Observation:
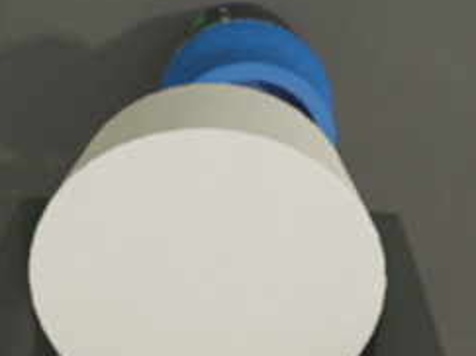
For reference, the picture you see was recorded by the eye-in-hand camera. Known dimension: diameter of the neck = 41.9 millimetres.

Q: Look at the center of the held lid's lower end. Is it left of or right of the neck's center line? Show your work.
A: Leading end at (210, 221), neck at (249, 149)
Gap along the axis ≈ 42.0 mm
Pushed straight on, it lands at (214, 138)
Its miss has a component of 34.1 px left
Scale that way ≈ 4.23 px/mm
Offset = 34.1 / 4.23 = 8.1 mm
Final answer: Left
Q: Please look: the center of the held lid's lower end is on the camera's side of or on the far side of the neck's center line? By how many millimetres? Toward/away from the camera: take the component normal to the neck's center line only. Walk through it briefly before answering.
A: Leading end at (210, 221), neck at (249, 149)
Gap along the axis ≈ 42.0 mm
Pushed straight on, it lands at (214, 138)
Its miss has a component of 12.3 px towards the camera
Scale that way ≈ 3.97 px/mm
Offset = 12.3 / 3.97 = 3.1 mm
Final answer: Camera's side, 3.1 mm
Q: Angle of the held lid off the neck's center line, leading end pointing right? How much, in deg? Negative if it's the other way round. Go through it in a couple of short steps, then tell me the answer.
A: Leading end at (210, 221)
20 mm back along its center line: (206, 288)
If it were straight, that would be at (207, 288)
The difference has a component of 0.8 px left
At about 7.38 px/mm, that's 0.8 / 7.38 = 0.1 mm
Its back end leans asin(0.1 / 20) = 0° that way
Final answer: 0
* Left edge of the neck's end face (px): (164, 153)
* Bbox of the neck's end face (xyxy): [164, 67, 332, 224]
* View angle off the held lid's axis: 27°
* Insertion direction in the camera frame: [0.01, -0.28, 0.96]
